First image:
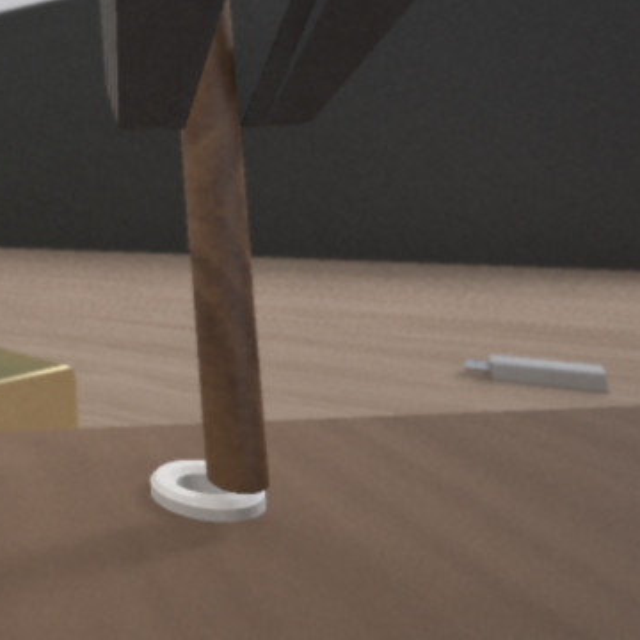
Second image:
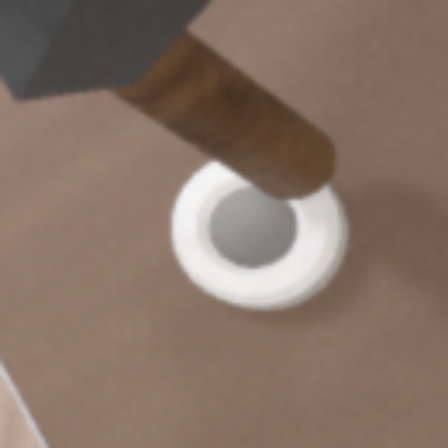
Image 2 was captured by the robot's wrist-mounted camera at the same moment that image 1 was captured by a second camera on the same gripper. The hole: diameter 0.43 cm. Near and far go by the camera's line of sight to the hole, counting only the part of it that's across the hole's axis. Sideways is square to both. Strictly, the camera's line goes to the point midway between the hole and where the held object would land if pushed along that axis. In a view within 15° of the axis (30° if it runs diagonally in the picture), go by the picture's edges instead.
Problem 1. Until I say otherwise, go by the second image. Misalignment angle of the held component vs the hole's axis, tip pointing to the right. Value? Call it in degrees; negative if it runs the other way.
0

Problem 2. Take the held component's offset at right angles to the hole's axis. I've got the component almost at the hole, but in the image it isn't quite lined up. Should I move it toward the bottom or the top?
bottom

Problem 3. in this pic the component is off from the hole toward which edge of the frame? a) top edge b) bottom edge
a

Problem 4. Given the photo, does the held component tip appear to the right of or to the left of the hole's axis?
right
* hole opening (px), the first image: (205, 479)
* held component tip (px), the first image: (237, 483)
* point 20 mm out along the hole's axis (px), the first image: (186, 208)
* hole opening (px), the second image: (248, 224)
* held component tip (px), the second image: (292, 161)
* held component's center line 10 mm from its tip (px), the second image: (197, 95)
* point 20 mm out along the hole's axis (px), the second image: (36, 93)
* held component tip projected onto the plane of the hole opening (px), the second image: (302, 168)
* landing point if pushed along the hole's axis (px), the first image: (239, 500)
